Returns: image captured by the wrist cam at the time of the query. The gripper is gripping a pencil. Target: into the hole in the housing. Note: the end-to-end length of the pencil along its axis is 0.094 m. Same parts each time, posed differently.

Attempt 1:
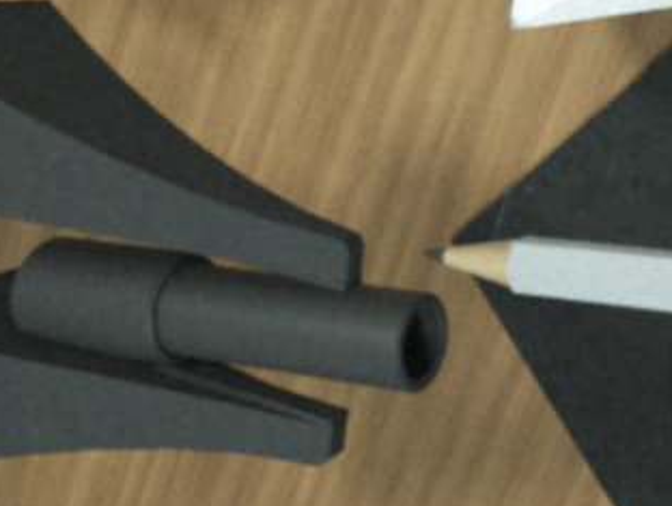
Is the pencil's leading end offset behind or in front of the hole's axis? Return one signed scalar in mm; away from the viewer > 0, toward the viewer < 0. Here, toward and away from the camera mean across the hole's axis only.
-4.0
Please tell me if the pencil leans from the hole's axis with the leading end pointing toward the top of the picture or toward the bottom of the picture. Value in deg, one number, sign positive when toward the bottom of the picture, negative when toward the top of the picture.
0.0
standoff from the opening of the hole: 0.1 mm

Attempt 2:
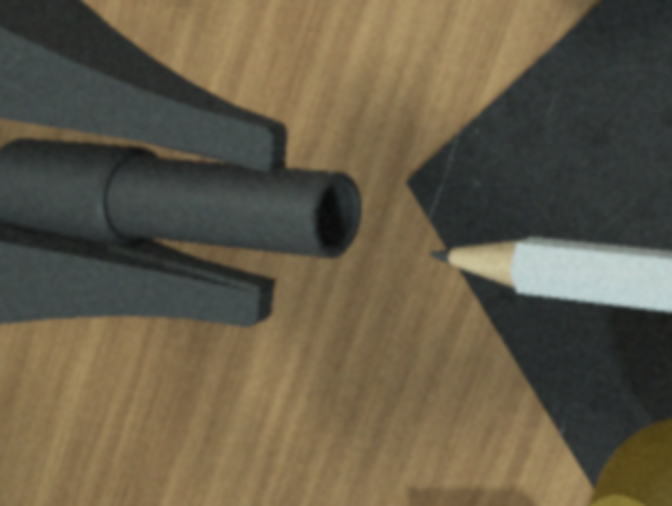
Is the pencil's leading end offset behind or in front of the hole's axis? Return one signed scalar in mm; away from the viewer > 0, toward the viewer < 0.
-13.2
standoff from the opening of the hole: 24.6 mm

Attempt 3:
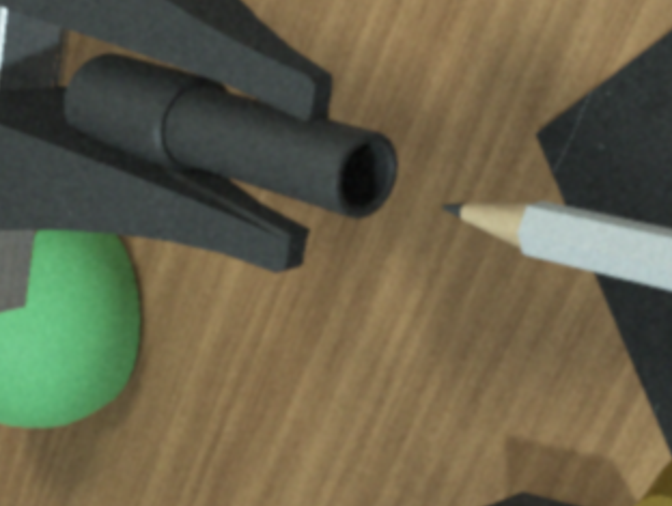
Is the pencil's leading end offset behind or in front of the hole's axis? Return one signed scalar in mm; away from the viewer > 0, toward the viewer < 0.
-4.7
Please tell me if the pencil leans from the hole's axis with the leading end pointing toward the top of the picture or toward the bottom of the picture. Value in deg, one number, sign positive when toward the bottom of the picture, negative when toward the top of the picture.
+3.2
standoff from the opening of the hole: 19.3 mm

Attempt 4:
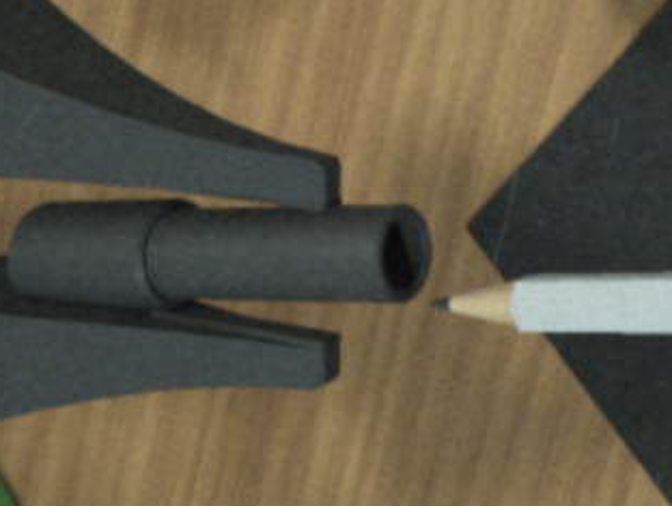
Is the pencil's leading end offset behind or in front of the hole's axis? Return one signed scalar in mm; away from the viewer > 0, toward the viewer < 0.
+2.0
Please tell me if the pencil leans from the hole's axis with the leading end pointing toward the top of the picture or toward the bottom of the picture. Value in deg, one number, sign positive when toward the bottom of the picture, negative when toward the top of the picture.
+1.3
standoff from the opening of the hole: 3.0 mm

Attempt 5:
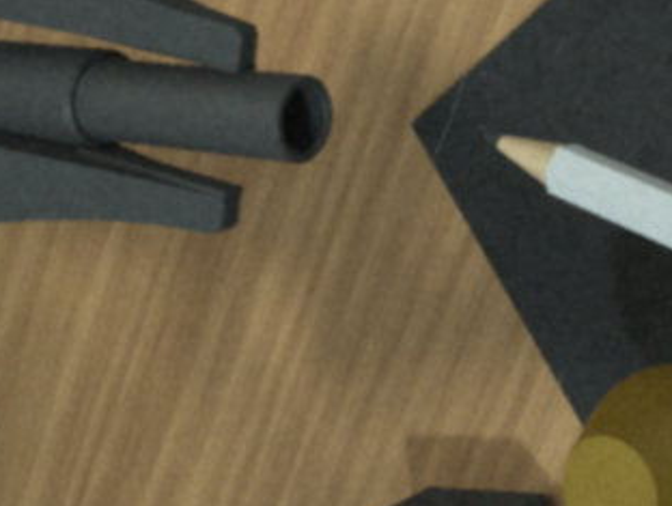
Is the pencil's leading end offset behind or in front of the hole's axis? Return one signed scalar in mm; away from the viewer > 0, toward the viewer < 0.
+4.0
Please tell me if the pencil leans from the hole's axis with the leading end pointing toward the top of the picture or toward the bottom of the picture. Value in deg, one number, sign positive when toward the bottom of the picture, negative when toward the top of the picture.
-13.8
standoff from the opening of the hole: 27.8 mm

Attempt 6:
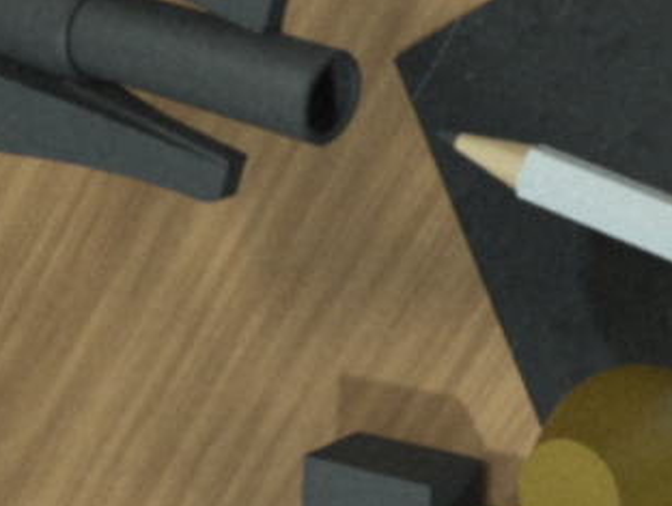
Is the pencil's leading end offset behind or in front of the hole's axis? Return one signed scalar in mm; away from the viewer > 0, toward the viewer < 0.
+4.6
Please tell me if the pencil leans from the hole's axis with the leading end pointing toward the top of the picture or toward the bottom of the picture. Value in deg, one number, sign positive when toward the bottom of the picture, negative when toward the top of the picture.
-4.9
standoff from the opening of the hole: 13.7 mm

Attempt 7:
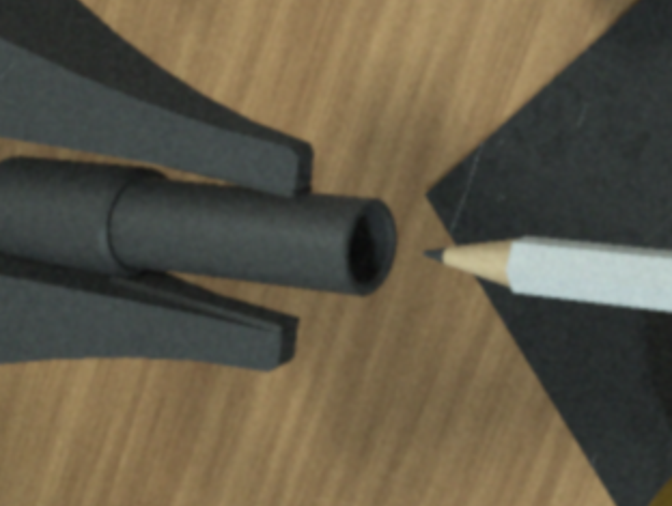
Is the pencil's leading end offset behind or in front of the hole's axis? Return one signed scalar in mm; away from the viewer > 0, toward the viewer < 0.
0.0
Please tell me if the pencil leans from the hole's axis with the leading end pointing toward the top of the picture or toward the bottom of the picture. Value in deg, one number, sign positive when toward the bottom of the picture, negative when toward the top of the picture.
0.0
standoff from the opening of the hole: 8.1 mm
